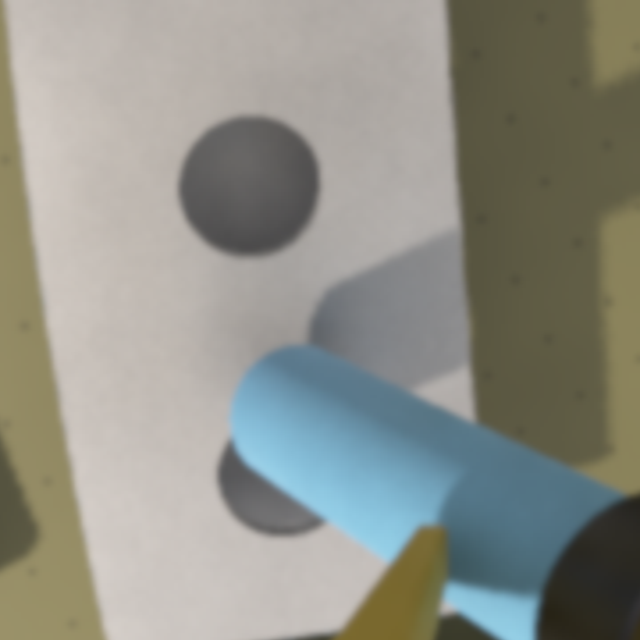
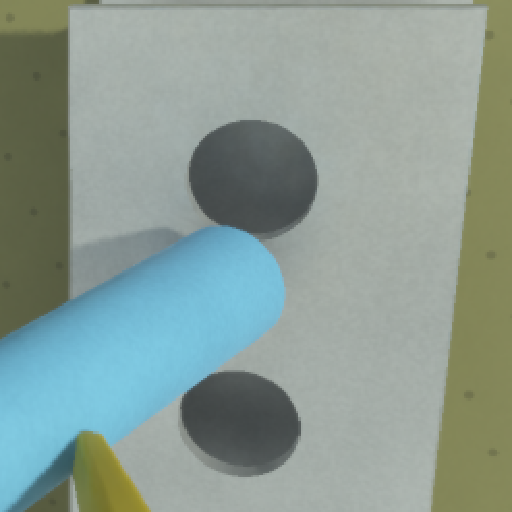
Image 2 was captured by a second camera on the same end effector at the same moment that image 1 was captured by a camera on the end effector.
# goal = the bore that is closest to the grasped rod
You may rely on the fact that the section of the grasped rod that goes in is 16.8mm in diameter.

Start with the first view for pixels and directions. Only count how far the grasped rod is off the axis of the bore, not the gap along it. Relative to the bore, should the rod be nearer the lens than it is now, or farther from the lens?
Farther

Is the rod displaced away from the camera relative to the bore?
No

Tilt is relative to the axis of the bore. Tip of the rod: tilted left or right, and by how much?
Left by 21°
